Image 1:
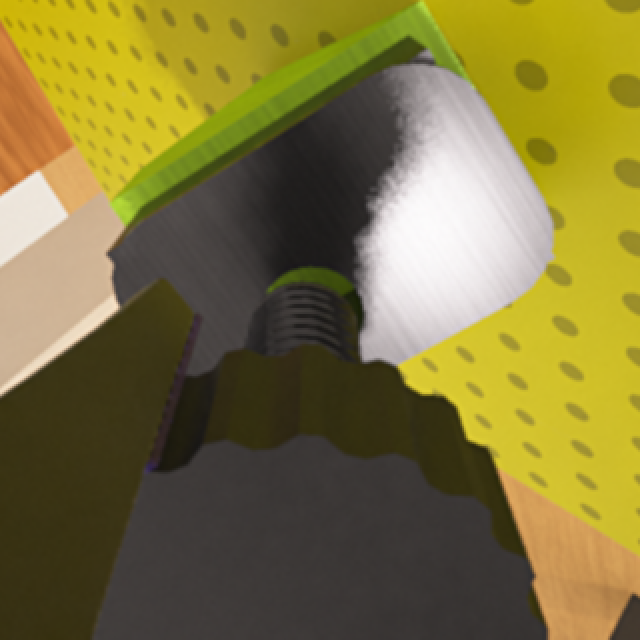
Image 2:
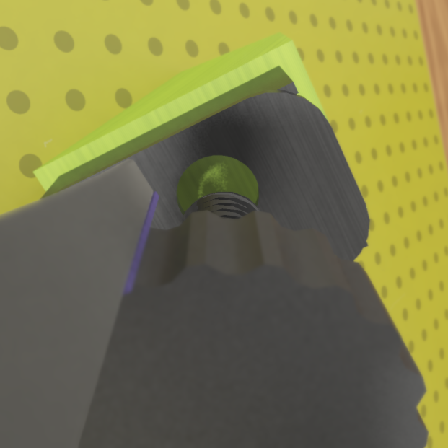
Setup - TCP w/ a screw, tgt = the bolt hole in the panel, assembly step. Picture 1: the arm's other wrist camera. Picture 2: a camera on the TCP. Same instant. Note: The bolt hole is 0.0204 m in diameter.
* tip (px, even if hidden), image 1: (303, 329)
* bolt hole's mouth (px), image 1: (312, 315)
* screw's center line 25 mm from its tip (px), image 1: (300, 419)
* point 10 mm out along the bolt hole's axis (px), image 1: (312, 342)
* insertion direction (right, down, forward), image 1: [0.03, -0.26, 0.96]
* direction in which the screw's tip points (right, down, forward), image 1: [0.03, -0.27, 0.96]
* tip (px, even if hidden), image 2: (223, 230)
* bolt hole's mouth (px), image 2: (217, 194)
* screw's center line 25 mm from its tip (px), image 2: (225, 288)
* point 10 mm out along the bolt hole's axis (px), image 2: (218, 211)
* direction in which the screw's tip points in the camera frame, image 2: [-0.02, -0.32, 0.95]
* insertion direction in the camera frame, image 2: [-0.02, -0.33, 0.95]
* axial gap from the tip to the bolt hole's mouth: 12 mm
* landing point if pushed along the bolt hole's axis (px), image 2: (222, 209)
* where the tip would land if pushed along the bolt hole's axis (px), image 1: (305, 297)

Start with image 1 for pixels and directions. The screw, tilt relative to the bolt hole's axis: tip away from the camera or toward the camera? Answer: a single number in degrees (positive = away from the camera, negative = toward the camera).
0

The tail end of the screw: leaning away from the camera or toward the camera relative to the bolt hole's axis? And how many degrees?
0°

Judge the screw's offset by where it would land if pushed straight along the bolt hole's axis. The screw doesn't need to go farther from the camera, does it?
Yes, it does.

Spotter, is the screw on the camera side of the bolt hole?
Yes

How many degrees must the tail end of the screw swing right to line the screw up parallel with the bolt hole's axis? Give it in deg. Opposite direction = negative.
0

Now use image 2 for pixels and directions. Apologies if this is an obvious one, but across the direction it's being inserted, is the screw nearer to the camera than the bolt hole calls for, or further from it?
further

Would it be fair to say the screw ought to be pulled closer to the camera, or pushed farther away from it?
pulled
